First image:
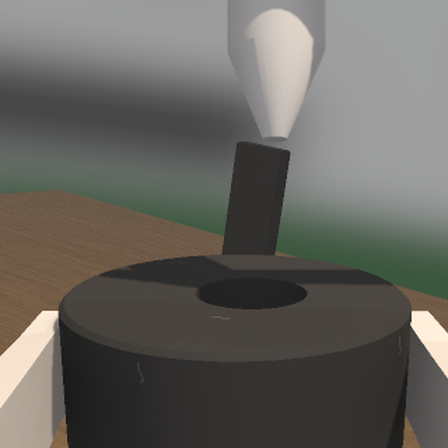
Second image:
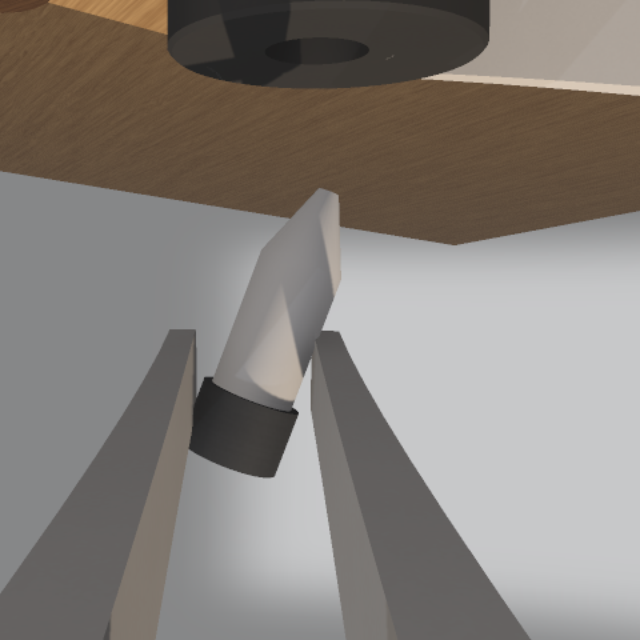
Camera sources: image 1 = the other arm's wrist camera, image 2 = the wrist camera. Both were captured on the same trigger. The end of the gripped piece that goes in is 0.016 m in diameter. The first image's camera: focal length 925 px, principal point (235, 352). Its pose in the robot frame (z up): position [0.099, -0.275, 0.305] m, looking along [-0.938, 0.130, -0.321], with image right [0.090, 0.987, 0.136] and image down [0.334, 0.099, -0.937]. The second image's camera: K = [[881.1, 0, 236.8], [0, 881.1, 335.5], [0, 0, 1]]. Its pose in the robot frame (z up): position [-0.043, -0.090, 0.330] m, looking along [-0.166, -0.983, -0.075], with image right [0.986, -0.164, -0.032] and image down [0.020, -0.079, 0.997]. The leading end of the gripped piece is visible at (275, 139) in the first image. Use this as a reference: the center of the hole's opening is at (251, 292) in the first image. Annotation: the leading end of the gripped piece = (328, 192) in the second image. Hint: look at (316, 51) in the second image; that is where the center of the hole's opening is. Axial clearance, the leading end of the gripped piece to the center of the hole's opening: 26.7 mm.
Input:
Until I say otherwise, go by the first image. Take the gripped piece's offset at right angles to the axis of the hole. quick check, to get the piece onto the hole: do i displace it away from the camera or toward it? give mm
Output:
away from the camera, 2.3 mm

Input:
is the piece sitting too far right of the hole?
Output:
yes

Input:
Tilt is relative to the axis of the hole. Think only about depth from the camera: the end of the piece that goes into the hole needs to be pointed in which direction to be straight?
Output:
Away from the camera
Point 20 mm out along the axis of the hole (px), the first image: (251, 178)
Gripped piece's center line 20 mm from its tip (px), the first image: (276, 16)
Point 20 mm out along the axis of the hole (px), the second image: (315, 158)
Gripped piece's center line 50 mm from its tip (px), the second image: (234, 440)
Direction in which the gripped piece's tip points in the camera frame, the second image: [0.35, -0.93, -0.07]
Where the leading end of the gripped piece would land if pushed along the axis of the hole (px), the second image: (330, 46)
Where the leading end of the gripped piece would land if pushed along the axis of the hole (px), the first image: (273, 296)
